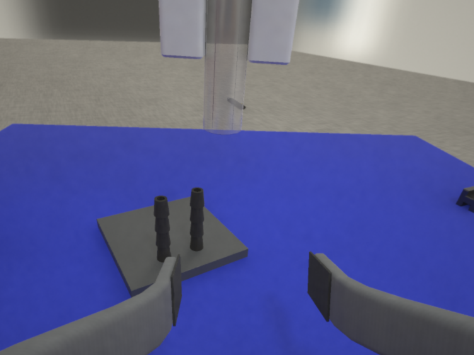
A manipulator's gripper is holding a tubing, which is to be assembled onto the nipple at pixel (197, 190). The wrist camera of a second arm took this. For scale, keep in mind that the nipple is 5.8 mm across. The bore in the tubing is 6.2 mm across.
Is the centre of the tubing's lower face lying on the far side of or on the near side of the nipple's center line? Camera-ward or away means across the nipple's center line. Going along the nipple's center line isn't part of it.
Near side
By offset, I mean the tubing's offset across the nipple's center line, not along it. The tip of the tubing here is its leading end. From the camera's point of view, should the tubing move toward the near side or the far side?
Toward the far side.
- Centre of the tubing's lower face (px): (222, 129)
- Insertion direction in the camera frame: [-0.05, 0.85, 0.52]
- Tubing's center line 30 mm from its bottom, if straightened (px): (228, 12)
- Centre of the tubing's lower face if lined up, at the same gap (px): (198, 118)
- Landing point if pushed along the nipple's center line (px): (218, 204)
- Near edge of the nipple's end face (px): (197, 192)
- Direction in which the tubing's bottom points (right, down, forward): [-0.05, 0.85, 0.52]
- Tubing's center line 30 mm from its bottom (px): (228, 12)
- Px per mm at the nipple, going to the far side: 1.3
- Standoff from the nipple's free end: 27 mm
